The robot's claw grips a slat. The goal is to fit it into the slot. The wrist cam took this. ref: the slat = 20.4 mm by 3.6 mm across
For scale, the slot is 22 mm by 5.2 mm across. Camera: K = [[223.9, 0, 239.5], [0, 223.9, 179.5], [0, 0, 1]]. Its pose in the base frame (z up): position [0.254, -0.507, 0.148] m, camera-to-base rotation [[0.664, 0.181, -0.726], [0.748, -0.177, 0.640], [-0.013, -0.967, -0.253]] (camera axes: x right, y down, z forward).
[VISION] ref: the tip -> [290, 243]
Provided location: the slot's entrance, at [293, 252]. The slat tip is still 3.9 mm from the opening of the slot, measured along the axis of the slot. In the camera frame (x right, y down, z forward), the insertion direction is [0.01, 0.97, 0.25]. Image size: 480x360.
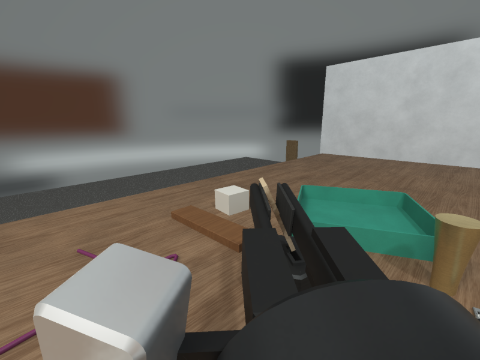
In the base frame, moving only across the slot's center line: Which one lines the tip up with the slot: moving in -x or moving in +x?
+x
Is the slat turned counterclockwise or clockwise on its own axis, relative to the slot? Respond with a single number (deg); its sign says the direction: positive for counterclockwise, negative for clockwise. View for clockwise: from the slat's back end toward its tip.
-5
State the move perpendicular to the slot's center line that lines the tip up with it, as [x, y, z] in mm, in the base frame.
[5.9, -3.6, 0.0]
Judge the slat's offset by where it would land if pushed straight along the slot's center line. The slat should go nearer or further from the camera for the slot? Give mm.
Nearer, 6.3 mm.
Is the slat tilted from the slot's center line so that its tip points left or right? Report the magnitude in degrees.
Right, 22°
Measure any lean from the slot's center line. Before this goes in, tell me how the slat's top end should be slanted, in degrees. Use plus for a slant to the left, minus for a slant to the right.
-22°
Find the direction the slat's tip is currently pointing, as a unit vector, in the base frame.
[0.21, 0.35, -0.91]
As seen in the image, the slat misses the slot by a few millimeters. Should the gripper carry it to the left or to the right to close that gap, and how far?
To the right, 2.9 mm
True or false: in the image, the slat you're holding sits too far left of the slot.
True
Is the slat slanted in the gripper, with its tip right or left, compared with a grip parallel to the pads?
Right
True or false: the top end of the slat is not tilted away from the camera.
True
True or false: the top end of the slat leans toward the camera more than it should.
True
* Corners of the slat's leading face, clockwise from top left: [285, 238], [288, 236], [295, 250], [291, 251]
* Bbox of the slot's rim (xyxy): [285, 245, 301, 260]
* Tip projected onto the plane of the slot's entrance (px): [290, 248]
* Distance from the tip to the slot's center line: 6.9 mm
